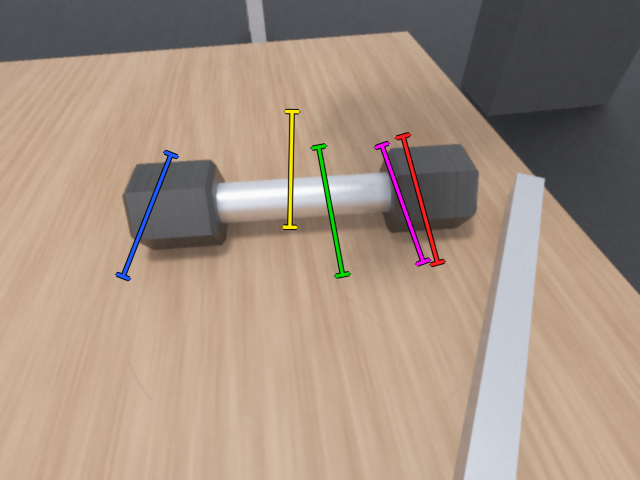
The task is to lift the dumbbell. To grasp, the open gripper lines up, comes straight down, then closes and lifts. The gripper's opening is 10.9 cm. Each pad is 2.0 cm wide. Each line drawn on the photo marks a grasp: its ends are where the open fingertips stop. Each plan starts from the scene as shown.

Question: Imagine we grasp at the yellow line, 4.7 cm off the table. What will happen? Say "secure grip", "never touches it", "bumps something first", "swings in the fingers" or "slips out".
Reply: never touches it

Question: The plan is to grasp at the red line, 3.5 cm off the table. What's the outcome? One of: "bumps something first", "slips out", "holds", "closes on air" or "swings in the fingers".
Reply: slips out
